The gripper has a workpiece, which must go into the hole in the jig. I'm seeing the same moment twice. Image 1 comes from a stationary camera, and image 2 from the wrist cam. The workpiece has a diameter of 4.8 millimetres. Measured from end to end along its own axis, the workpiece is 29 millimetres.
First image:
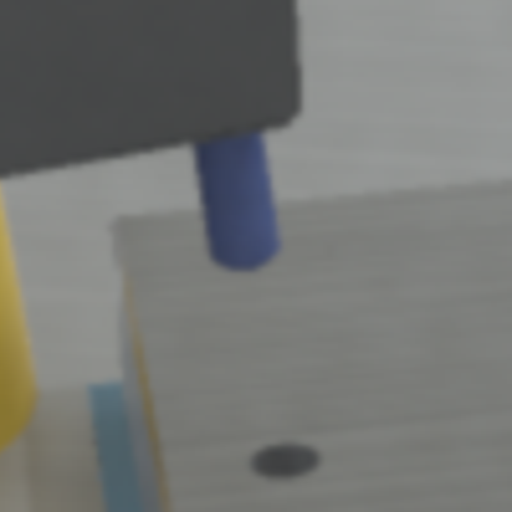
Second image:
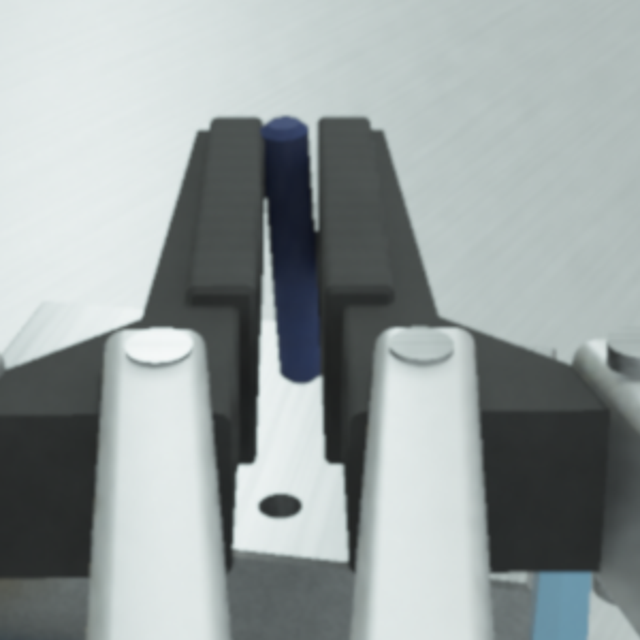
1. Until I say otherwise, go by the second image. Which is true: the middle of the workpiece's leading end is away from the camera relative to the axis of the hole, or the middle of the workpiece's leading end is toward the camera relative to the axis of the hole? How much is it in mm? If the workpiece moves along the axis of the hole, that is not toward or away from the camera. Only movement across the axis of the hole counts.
Toward, 3 mm

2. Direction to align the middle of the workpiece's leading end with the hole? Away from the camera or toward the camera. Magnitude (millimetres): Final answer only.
Away, 3 mm

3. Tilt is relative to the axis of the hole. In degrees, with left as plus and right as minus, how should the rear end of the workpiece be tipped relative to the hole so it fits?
-4°

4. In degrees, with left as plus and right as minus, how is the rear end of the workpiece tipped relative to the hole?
+4°

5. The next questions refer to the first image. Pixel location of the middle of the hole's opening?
[284, 460]

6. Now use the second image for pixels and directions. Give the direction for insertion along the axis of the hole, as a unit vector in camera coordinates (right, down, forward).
[-0.01, 0.96, 0.28]

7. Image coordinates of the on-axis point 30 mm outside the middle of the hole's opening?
[279, 248]

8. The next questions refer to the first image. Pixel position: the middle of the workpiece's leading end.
[246, 261]

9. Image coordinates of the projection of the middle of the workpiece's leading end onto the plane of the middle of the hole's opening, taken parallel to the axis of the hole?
[260, 483]

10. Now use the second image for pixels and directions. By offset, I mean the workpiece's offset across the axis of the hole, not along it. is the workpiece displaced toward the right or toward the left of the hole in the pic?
toward the right

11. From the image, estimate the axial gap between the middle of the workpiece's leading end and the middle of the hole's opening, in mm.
17 mm

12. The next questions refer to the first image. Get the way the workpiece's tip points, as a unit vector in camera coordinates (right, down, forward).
[0.09, 0.91, 0.40]

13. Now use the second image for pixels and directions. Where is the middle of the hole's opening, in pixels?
[280, 505]

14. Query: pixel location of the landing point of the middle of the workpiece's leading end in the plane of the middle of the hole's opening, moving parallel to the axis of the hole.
[302, 519]

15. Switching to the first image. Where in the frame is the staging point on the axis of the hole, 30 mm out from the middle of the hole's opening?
[262, 62]

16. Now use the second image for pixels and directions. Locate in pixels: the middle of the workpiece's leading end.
[302, 376]

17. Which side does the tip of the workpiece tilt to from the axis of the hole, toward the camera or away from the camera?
Away

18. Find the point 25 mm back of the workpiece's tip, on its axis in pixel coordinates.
[286, 155]
